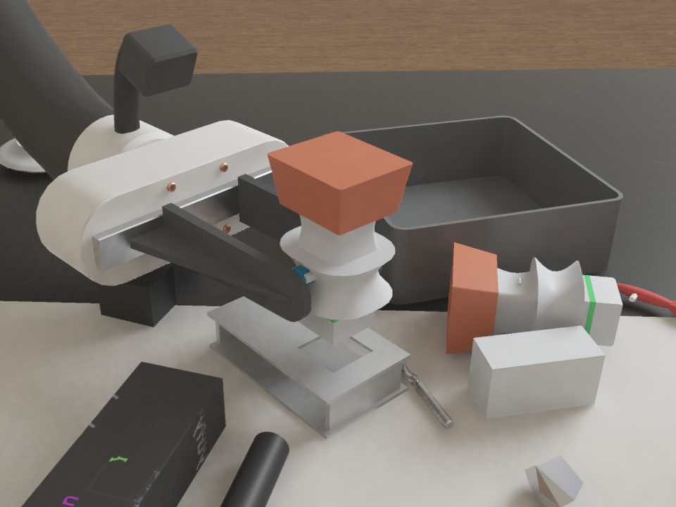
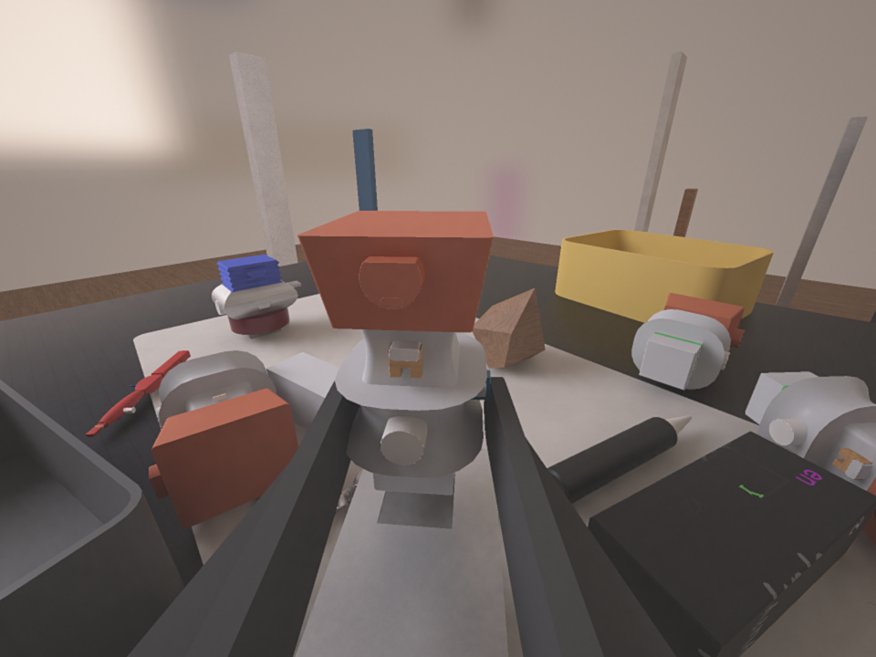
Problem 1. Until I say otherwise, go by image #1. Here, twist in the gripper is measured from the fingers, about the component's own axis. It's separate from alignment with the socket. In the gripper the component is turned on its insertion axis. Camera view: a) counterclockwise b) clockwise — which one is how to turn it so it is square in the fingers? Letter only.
a
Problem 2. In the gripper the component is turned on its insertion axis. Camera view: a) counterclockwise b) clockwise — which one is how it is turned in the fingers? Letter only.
b
